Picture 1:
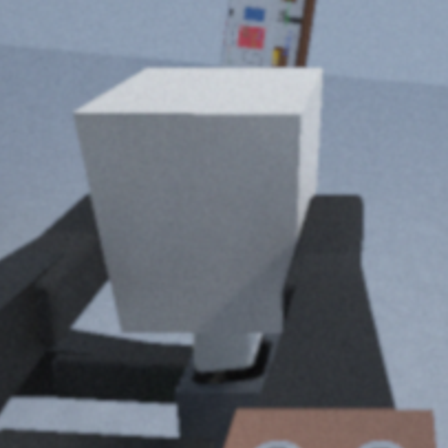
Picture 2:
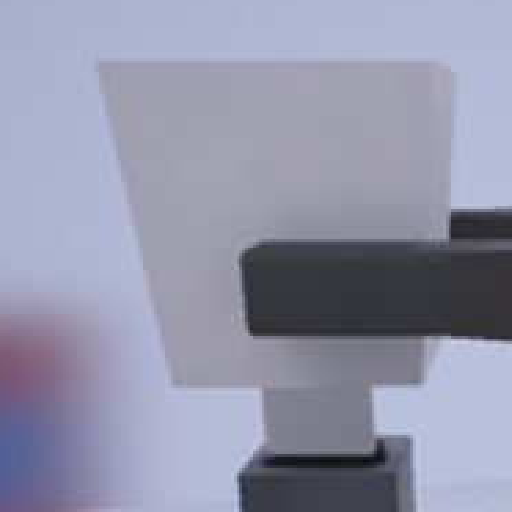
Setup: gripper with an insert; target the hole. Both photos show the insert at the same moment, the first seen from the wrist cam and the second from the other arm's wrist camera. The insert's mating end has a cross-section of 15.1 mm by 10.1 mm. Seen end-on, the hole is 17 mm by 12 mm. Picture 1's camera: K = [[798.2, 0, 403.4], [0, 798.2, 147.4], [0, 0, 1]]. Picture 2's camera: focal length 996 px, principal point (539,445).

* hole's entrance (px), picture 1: (234,358)
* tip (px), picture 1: (230,350)
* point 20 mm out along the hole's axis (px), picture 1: (229,259)
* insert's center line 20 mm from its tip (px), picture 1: (224,251)
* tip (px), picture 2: (327,443)
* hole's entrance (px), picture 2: (329,452)
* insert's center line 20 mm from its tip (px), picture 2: (316,302)
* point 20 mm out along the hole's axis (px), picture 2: (319,313)
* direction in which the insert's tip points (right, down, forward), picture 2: [0.00, 0.95, 0.32]
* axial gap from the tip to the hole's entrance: 1.6 mm
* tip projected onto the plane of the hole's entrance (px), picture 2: (327,454)
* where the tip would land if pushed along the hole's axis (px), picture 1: (230,358)
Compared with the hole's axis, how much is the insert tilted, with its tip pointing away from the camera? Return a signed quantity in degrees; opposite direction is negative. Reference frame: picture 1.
0
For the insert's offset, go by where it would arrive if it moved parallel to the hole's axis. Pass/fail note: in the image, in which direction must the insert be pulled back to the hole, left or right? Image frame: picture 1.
Right
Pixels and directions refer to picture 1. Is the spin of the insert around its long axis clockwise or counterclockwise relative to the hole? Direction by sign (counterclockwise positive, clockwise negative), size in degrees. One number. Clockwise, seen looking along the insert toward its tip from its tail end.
0
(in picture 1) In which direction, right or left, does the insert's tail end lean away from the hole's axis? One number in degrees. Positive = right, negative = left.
0
